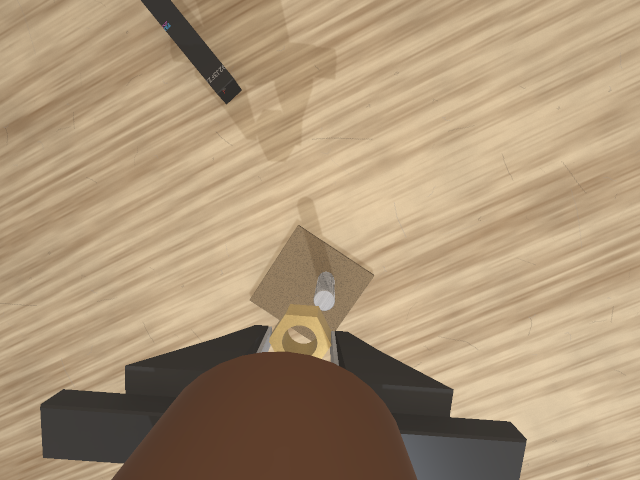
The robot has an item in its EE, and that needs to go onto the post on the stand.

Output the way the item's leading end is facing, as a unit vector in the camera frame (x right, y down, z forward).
[0.05, -0.09, 1.00]
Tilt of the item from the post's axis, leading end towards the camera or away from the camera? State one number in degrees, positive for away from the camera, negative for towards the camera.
0
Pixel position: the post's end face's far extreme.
[322, 310]
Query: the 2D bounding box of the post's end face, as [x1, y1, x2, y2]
[314, 290, 334, 310]
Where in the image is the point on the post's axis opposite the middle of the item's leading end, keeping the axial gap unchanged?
[321, 329]
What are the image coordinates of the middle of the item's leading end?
[303, 328]
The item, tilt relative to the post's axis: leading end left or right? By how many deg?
0°
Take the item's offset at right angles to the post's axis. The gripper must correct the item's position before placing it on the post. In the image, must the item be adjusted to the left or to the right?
To the right
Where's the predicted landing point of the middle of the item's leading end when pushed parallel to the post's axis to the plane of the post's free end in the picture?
[310, 299]
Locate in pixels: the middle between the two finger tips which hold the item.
[301, 337]
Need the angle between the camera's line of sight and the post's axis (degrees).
20°
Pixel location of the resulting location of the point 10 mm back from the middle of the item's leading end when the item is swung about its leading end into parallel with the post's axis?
[300, 338]
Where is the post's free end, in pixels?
[324, 300]
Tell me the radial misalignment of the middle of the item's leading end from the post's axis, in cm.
0.96 cm
